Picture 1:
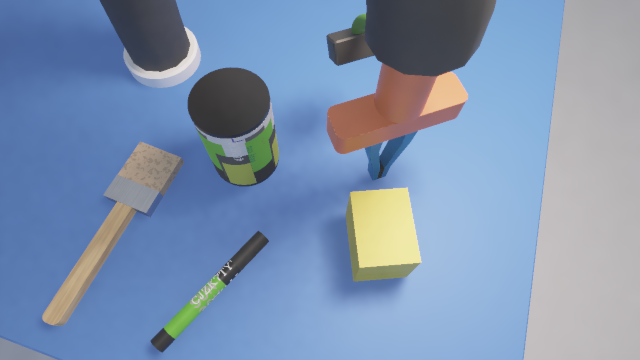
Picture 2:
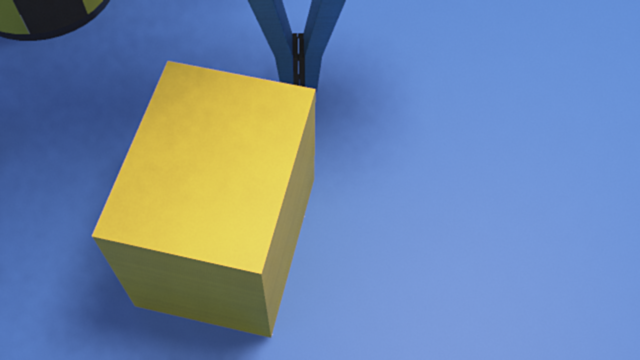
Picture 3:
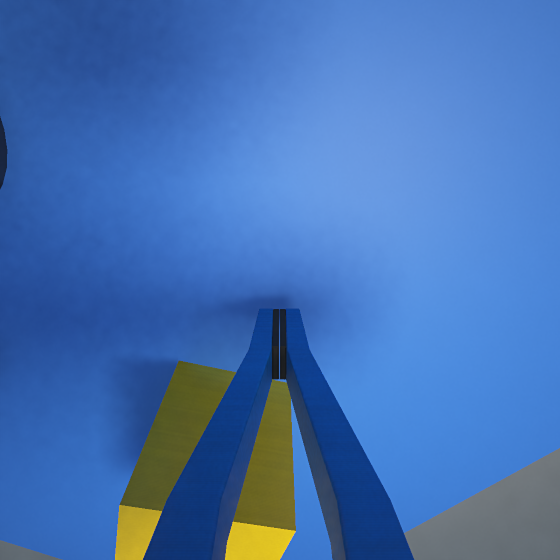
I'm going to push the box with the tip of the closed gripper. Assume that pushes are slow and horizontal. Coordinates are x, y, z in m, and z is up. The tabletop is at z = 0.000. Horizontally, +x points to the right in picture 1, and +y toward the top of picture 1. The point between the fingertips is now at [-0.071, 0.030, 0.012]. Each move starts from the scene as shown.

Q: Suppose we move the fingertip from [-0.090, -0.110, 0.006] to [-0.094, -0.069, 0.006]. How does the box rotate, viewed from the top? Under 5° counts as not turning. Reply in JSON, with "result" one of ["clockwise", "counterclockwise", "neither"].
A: {"result": "clockwise"}

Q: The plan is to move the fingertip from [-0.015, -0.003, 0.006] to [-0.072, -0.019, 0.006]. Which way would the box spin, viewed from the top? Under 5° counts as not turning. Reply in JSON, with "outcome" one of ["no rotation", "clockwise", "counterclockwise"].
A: {"outcome": "counterclockwise"}

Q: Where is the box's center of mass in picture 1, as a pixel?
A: [379, 236]

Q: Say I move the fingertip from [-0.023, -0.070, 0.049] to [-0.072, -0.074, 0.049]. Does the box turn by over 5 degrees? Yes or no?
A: Yes

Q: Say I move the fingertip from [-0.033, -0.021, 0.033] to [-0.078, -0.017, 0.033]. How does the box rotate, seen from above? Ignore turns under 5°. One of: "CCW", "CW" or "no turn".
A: CCW

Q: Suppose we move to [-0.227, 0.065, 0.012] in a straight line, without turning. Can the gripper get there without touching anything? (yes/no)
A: no

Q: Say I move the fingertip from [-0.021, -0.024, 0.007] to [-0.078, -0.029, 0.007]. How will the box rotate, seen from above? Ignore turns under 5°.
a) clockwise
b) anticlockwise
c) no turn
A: b

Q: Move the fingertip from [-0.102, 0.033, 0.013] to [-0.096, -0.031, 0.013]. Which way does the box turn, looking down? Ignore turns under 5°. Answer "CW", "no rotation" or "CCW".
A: CCW

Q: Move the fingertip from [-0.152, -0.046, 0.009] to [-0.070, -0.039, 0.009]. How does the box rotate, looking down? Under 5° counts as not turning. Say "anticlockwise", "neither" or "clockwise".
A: clockwise

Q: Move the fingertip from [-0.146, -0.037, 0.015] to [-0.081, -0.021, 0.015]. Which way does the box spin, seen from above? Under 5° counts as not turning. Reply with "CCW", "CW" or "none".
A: CW
